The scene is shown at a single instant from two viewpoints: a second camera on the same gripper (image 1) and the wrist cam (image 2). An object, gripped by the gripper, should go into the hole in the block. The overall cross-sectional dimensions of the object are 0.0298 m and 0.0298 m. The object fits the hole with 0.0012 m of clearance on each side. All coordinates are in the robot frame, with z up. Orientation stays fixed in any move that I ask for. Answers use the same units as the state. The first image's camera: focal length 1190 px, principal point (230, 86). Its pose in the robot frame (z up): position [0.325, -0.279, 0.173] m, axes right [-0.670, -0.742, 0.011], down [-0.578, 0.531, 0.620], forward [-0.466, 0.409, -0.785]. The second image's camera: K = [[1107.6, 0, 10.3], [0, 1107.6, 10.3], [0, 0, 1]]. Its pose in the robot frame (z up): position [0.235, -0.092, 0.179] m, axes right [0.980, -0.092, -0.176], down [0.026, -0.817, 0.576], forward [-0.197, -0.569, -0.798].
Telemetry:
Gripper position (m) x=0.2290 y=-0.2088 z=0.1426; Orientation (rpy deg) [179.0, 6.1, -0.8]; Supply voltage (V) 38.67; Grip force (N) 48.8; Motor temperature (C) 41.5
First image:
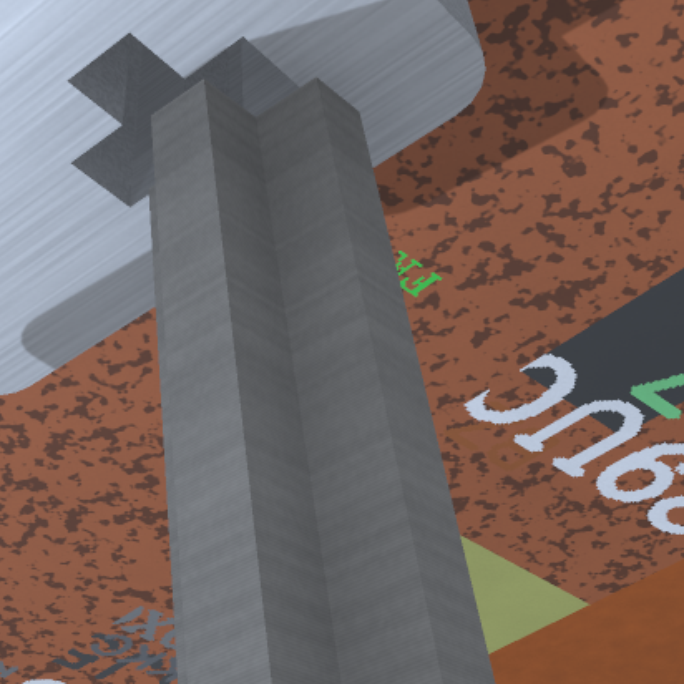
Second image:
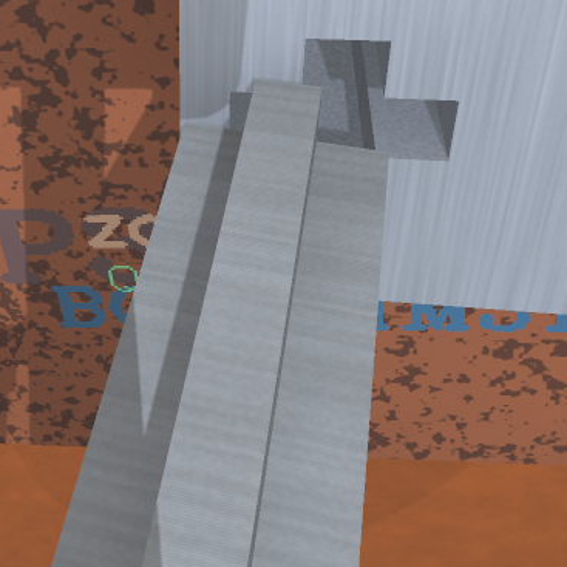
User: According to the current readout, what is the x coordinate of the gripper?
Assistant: 0.2290
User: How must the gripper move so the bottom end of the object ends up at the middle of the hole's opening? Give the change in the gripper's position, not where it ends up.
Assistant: x=0.0080 y=0.0053 z=-0.0023
